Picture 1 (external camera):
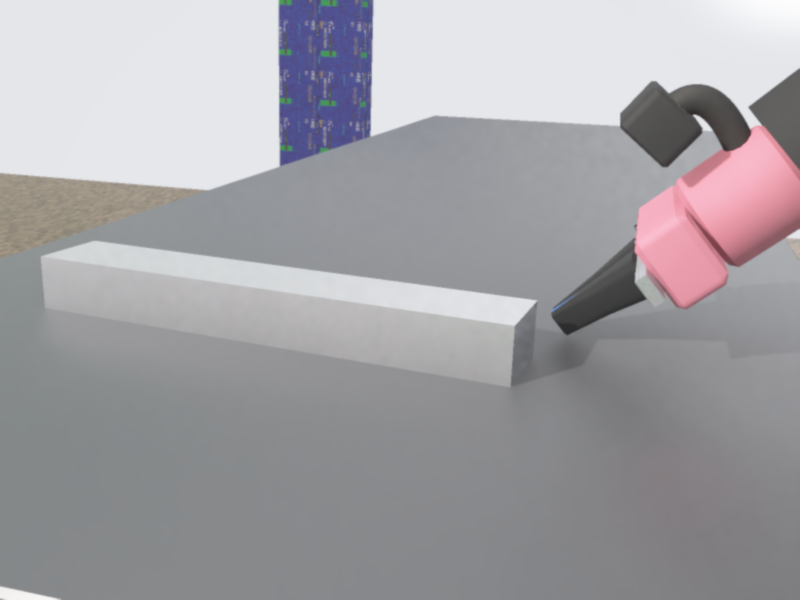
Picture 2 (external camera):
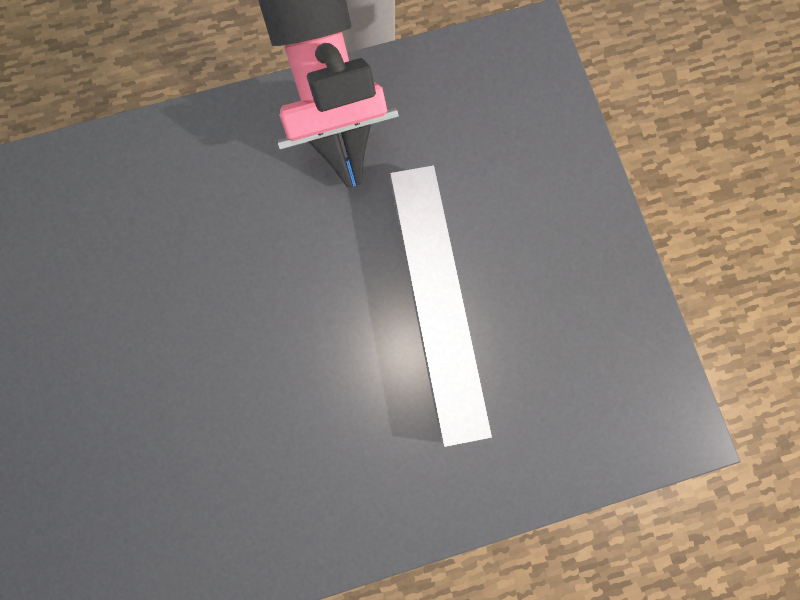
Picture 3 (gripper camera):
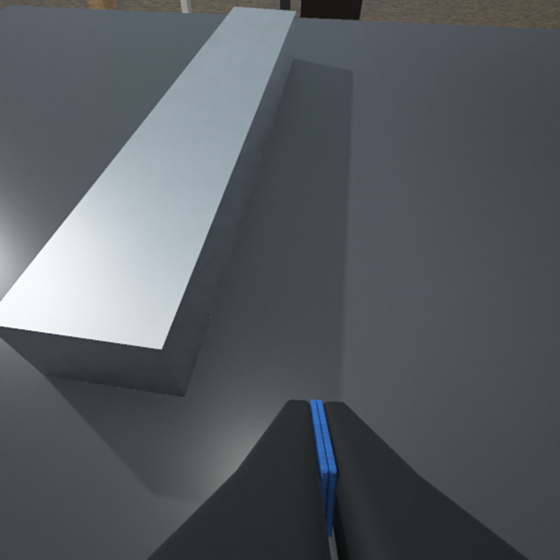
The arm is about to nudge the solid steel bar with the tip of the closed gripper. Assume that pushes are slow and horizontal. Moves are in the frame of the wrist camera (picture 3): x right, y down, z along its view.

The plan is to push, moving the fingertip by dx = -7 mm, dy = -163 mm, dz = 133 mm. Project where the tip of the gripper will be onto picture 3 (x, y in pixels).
(282, 75)

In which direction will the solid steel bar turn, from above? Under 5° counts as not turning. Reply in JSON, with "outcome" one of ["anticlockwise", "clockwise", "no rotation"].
{"outcome": "no rotation"}

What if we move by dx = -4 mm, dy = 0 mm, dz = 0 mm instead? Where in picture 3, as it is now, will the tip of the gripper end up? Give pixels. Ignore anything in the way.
(298, 424)

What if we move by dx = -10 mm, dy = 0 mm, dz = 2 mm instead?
(275, 421)

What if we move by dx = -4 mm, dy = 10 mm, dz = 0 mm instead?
(296, 463)

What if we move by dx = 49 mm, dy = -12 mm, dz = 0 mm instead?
(510, 375)

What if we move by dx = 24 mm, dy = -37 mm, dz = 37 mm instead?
(371, 276)
